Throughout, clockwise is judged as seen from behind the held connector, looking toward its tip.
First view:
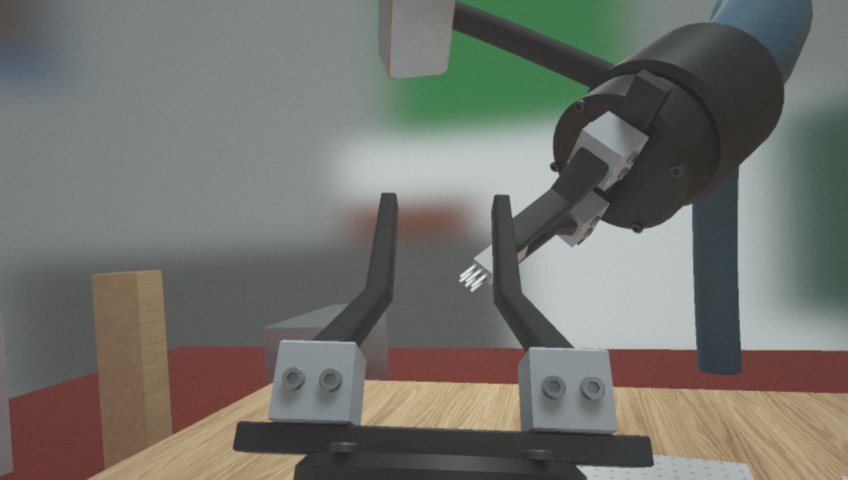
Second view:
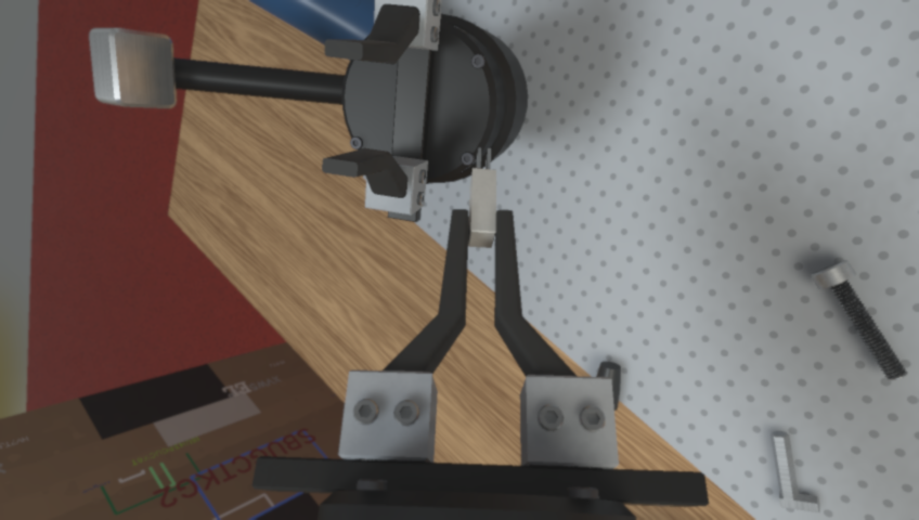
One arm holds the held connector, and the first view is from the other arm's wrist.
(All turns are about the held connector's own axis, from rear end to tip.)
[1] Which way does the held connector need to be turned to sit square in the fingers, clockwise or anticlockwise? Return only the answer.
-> Anticlockwise
